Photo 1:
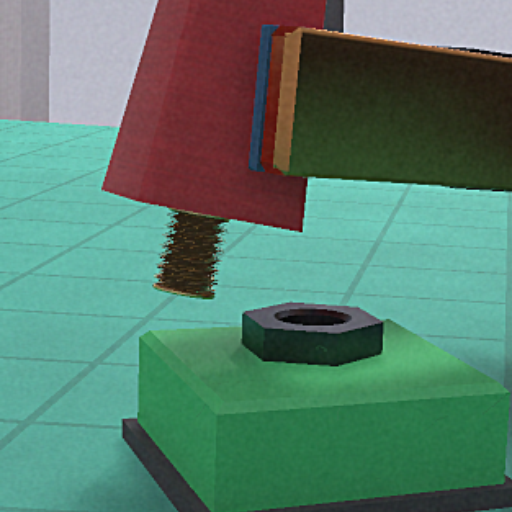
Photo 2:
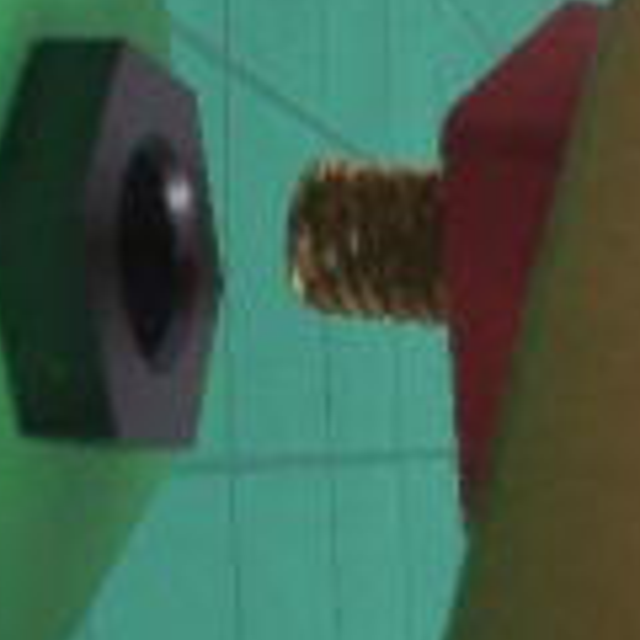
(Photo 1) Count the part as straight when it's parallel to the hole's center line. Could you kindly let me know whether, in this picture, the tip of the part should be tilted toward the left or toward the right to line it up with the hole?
The tip should be tilted toward the right.

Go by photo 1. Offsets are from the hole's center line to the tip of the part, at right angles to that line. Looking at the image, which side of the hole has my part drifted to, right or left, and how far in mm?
Left, 20 mm

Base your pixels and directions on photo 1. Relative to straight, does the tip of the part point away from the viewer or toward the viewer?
toward
